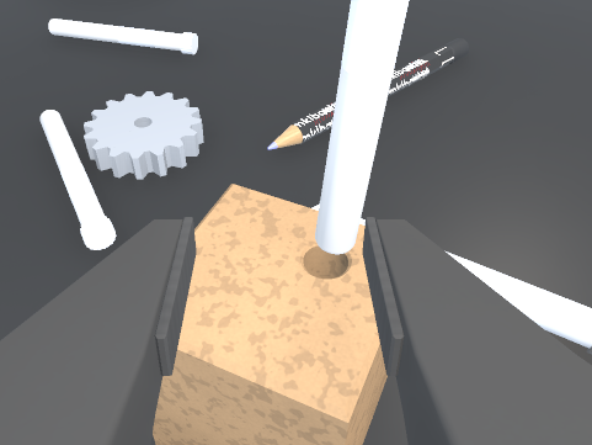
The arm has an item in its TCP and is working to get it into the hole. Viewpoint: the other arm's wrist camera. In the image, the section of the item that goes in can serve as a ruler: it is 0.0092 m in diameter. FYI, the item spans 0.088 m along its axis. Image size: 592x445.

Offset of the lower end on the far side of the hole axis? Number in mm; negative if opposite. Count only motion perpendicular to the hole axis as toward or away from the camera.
+0.8
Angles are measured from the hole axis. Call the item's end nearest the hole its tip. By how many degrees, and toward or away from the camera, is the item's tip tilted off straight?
2 degrees, toward the camera.
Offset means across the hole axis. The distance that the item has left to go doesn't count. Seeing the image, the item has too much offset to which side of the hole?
The right
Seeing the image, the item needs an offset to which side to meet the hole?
The left
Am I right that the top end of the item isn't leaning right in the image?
No
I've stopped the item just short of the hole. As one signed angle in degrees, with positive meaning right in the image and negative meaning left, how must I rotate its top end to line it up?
-4°
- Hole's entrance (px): (326, 259)
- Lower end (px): (334, 241)
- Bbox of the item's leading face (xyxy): [316, 228, 352, 254]
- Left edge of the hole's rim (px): (303, 257)
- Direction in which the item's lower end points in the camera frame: [-0.07, 0.76, 0.65]
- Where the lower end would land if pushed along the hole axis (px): (333, 257)
